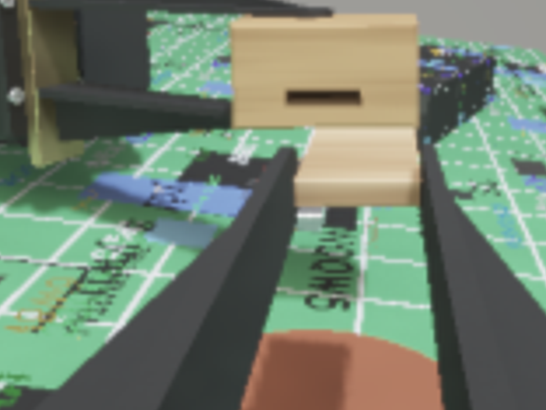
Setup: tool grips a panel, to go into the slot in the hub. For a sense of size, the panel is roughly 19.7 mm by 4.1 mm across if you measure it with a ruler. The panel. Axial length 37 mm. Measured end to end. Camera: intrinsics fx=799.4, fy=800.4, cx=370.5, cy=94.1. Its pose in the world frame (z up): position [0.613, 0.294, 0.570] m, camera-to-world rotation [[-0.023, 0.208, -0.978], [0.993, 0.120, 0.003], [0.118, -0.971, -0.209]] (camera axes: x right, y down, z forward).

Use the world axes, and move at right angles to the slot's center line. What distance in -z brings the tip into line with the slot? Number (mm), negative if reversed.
3.9
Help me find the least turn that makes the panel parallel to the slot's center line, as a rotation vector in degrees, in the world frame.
[0, 0, 0]
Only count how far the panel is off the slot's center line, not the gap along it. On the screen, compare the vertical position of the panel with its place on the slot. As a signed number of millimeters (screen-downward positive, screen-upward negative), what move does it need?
+2.4 mm
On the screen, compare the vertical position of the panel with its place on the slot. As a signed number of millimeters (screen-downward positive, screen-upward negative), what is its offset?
-2.4 mm
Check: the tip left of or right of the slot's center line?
Right
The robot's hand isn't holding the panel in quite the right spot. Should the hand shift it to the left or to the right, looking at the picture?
It should shift it to the left.
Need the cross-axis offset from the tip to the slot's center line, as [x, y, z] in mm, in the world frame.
[0.1, -12.3, -3.9]
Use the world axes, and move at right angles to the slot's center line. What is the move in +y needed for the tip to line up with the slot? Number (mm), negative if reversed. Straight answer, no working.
-12.3
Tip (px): (365, 137)
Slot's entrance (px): (323, 98)
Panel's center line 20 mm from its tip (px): (361, 164)
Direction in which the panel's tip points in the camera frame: [0.02, -0.19, 0.98]
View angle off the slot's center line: 12 degrees
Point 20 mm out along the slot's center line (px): (316, 113)
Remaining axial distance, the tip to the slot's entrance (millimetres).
Hard to tell when looking along the axis: about 41 to 63 mm. A side view would help.
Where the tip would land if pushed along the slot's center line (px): (370, 89)
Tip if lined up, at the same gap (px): (302, 148)
